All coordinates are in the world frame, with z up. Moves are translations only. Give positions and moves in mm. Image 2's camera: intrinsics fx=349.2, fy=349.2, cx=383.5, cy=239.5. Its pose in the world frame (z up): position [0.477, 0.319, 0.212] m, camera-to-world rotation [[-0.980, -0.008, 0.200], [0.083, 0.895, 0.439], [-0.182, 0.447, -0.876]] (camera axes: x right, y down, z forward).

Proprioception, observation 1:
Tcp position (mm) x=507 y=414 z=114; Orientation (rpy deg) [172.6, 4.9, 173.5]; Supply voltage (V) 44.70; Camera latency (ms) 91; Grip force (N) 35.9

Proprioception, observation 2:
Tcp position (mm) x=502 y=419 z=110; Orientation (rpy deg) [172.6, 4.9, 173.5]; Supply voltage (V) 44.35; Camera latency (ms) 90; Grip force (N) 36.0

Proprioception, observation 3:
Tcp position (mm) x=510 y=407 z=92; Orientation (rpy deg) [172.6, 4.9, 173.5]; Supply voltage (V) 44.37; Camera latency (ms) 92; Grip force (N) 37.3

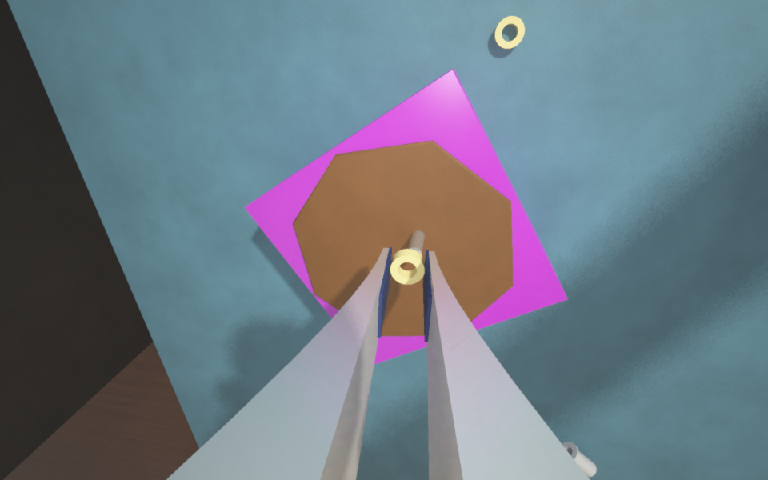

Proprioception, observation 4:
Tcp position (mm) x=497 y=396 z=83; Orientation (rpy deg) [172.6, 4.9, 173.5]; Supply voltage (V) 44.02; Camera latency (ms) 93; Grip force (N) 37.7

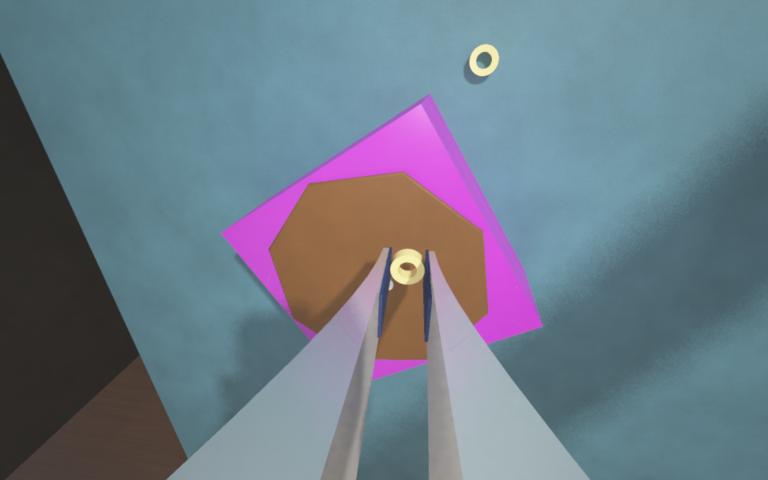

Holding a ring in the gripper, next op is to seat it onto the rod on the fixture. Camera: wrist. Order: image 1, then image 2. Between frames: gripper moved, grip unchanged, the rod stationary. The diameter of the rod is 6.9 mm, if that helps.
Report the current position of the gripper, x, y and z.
x=497 y=396 z=83

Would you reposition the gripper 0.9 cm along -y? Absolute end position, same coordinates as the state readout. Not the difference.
x=497 y=387 z=83
